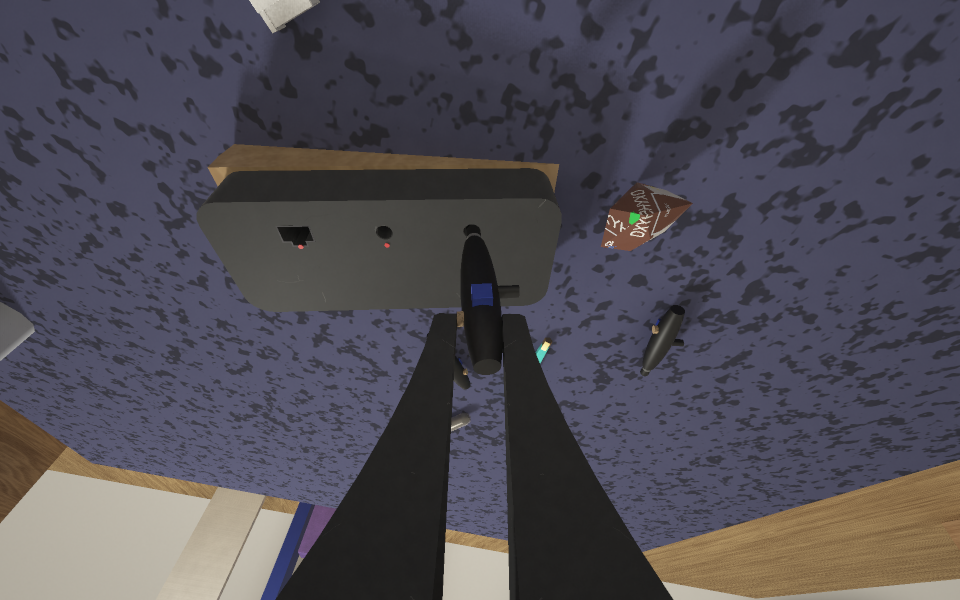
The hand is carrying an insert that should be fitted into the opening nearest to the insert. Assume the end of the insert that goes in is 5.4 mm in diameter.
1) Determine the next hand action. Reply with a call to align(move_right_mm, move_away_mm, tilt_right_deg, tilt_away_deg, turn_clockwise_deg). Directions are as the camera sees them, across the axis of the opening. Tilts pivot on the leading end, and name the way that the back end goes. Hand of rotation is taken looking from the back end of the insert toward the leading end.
align(-0.6, 6.9, -2, 1, 0)
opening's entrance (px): (471, 231)
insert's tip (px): (472, 229)
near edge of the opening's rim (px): (471, 224)
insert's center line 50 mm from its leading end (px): (483, 332)
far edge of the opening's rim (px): (471, 237)
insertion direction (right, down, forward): [-0.05, -0.72, 0.69]
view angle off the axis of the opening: 36.0°
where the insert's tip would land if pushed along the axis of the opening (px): (472, 216)
